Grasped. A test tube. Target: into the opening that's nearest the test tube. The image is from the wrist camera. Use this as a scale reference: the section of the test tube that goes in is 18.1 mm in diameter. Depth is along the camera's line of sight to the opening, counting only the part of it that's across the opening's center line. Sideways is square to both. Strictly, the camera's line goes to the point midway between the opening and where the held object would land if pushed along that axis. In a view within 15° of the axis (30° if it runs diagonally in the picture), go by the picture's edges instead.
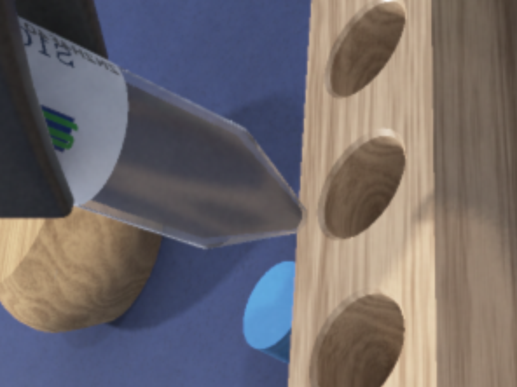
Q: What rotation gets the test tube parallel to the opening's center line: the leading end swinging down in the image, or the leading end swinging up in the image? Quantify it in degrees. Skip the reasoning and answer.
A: Down, 8 degrees
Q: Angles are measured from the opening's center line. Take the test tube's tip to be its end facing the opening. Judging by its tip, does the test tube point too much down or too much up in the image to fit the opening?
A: up
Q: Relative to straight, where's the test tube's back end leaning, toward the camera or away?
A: It's leaning toward the camera.
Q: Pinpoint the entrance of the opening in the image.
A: (359, 184)
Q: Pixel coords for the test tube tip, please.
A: (297, 219)
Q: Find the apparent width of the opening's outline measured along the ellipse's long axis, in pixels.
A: 115 px
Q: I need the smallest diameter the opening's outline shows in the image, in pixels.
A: 62 px
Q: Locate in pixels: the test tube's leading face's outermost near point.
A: (305, 224)
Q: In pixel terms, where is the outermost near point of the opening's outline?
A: (387, 201)
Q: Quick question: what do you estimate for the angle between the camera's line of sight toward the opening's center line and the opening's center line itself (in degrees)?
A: 57 degrees
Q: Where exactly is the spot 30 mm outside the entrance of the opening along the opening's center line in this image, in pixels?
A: (215, 78)
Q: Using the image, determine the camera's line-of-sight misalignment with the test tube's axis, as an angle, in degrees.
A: 49 degrees
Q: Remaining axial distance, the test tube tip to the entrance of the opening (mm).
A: 8.7 mm
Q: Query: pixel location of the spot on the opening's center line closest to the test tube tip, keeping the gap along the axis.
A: (322, 157)
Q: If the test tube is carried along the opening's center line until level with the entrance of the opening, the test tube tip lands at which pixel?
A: (335, 243)
